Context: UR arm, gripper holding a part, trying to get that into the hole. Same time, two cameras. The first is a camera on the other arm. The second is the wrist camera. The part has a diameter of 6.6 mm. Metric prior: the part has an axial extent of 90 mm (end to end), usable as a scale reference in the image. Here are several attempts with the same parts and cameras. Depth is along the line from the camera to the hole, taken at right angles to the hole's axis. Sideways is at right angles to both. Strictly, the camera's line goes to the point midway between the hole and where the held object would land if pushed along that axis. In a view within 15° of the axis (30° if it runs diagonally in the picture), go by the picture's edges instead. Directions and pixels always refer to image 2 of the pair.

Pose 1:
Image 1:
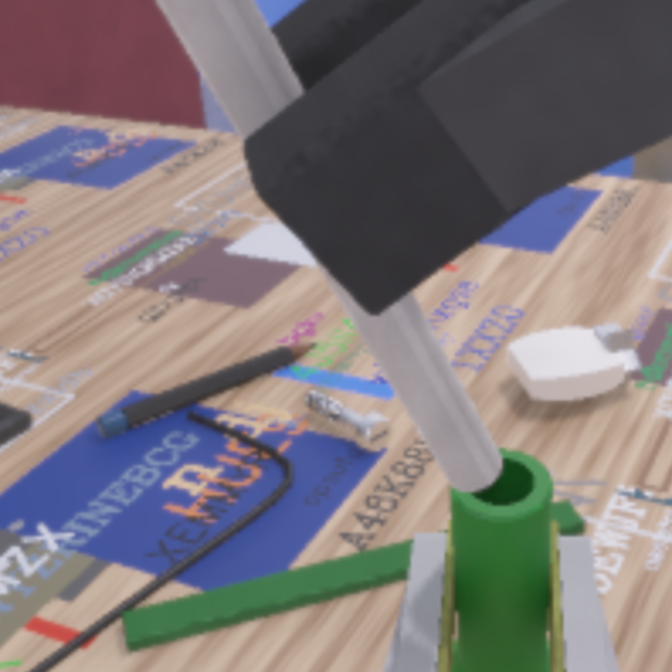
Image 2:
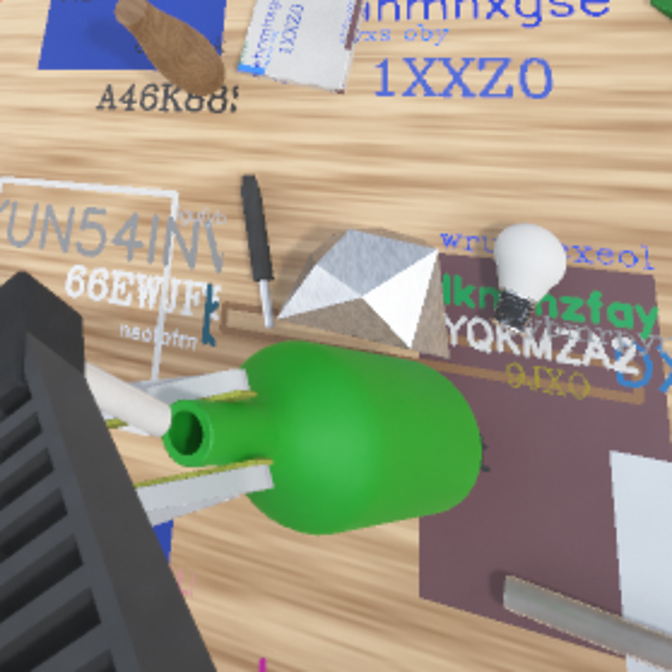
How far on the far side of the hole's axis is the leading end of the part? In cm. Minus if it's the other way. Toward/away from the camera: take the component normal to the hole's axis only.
0.33
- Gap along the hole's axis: 0.47 cm

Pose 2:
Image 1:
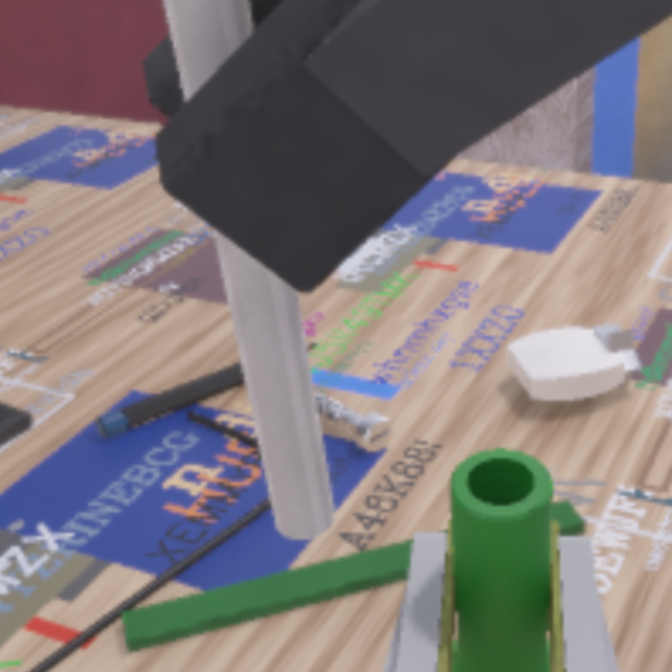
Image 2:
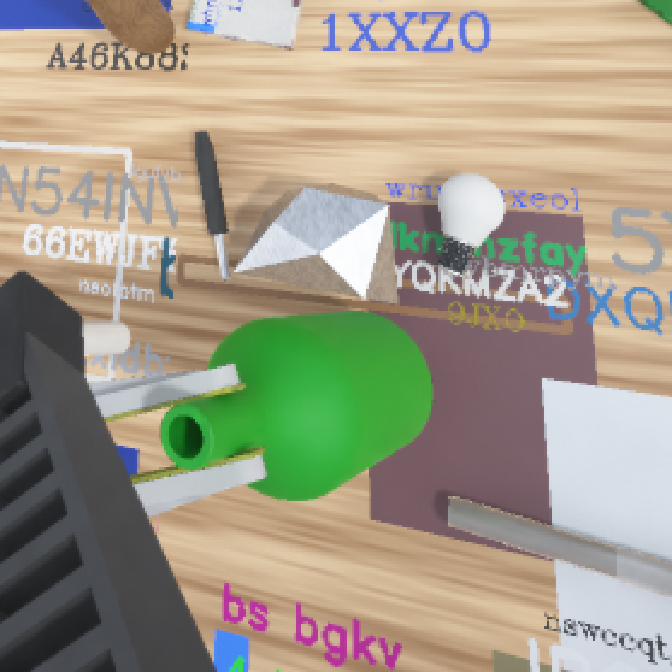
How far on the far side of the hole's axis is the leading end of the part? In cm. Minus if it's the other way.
0.99
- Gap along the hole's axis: 0.28 cm

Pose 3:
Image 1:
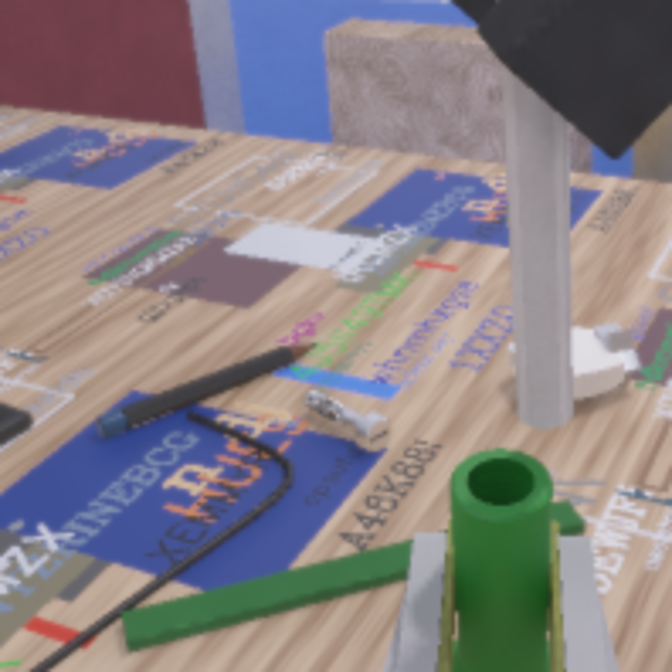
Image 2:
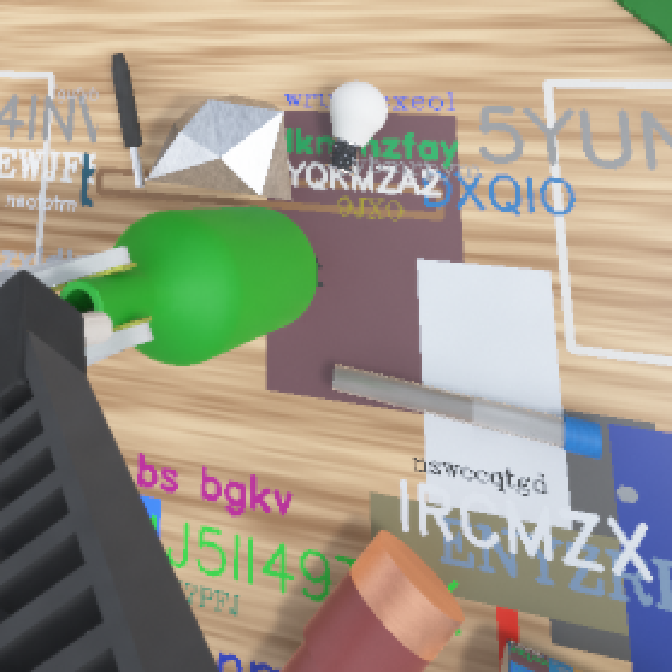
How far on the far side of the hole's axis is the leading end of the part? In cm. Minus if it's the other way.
-0.67
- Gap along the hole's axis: 0.50 cm

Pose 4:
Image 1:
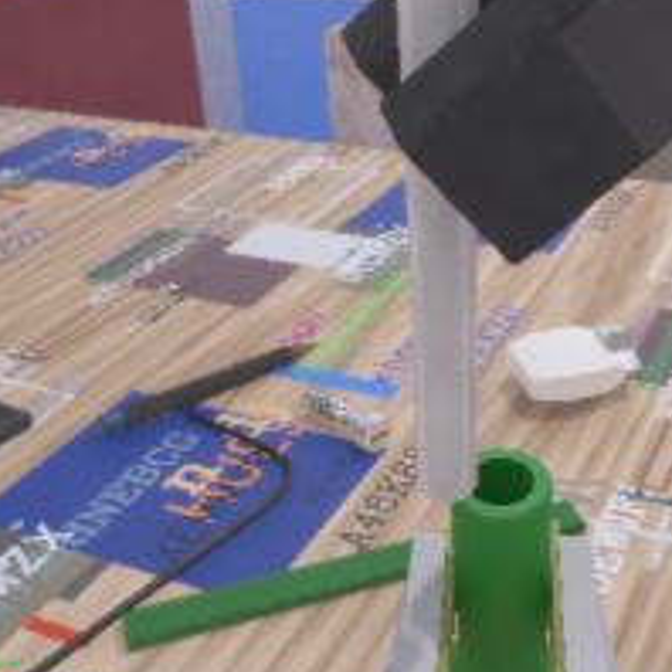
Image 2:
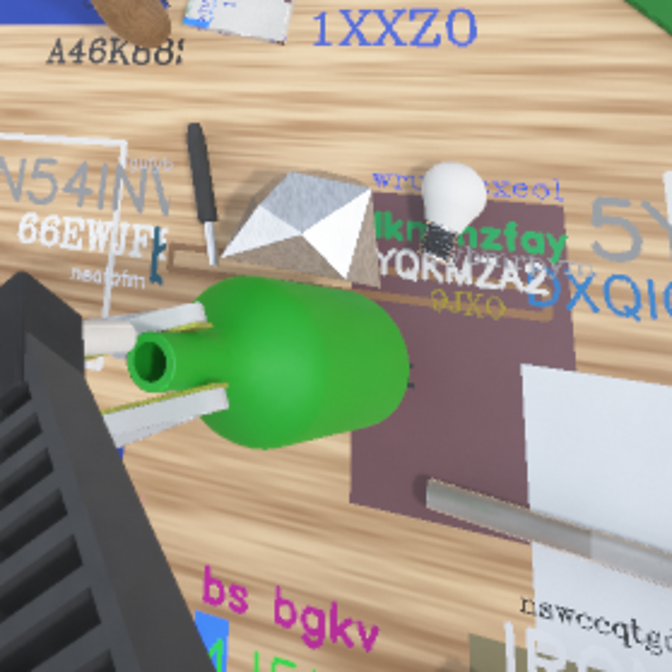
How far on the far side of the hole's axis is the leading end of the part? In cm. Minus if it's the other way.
0.46
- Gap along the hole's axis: 0.33 cm
